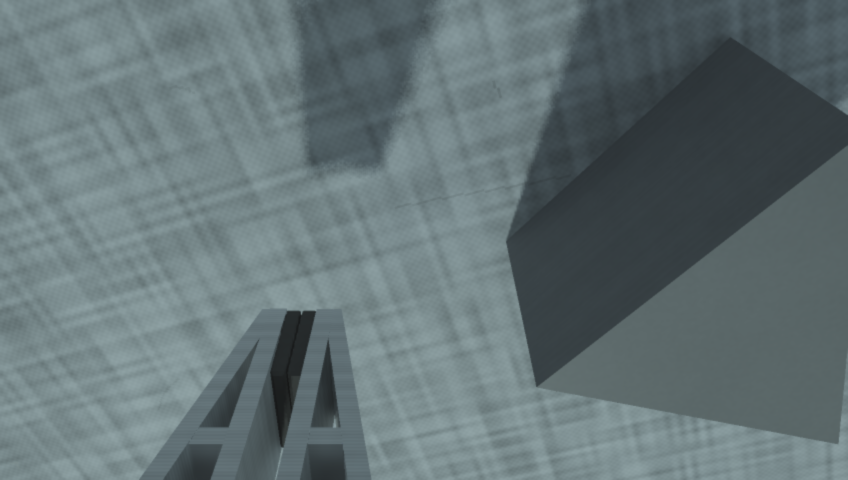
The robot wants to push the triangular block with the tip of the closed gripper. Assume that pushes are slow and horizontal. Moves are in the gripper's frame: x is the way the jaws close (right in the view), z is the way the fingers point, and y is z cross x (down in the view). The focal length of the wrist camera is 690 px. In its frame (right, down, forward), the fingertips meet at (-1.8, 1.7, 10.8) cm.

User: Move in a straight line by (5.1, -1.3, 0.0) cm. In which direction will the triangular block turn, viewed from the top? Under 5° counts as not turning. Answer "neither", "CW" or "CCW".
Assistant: CCW
